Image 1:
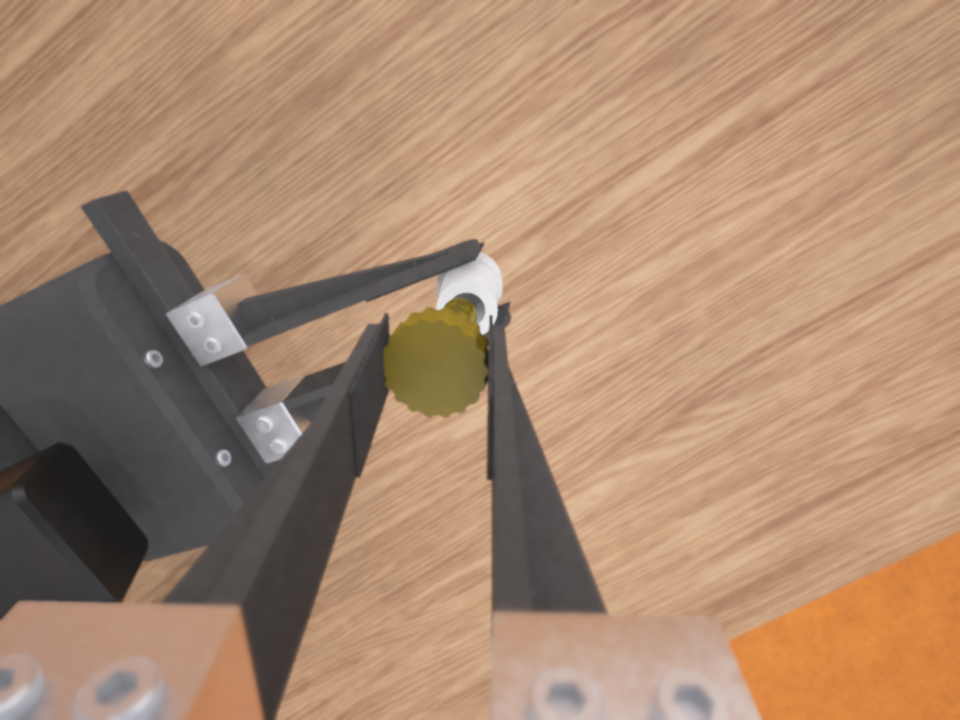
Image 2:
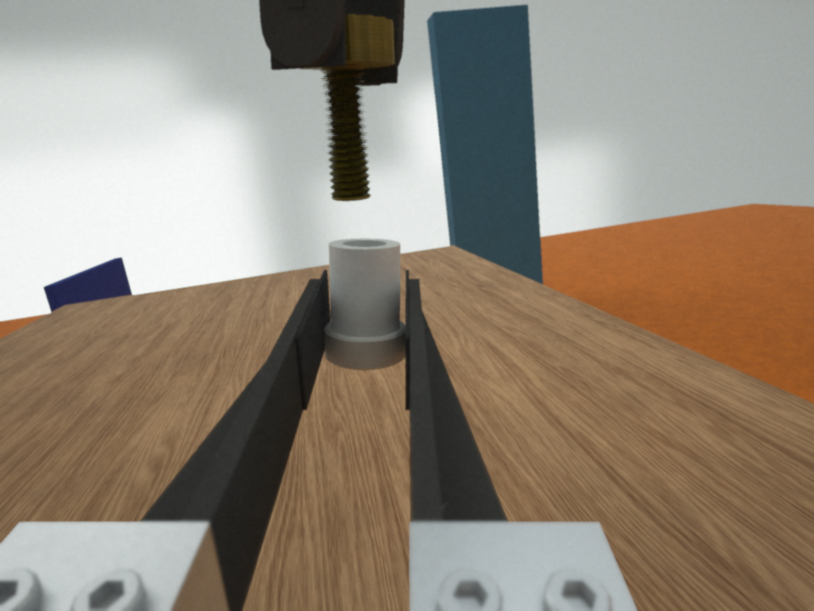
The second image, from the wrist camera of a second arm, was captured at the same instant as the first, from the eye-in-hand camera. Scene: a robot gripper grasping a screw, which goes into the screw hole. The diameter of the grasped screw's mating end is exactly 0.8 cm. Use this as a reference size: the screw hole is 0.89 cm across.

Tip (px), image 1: (460, 313)
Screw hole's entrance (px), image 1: (466, 310)
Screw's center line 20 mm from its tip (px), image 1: (444, 348)
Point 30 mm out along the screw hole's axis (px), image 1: (461, 361)
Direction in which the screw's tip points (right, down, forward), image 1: [0.12, -0.40, 0.91]
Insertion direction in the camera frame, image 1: [0.02, -0.40, 0.91]
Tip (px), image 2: (351, 198)
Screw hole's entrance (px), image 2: (364, 243)
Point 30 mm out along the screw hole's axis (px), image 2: (362, 81)
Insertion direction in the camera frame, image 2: [-0.01, 0.96, 0.27]
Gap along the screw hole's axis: 8.9 mm
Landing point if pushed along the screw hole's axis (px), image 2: (352, 243)
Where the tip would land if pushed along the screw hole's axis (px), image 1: (461, 301)

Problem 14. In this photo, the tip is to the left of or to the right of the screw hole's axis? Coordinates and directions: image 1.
Left

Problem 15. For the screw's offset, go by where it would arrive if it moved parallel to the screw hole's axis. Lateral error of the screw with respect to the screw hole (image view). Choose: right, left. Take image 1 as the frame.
Left

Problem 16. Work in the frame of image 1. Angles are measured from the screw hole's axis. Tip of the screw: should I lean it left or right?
Left.

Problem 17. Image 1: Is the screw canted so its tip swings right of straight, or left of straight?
Right

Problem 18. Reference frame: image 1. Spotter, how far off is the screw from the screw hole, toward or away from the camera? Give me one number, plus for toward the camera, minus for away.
+2.1 mm
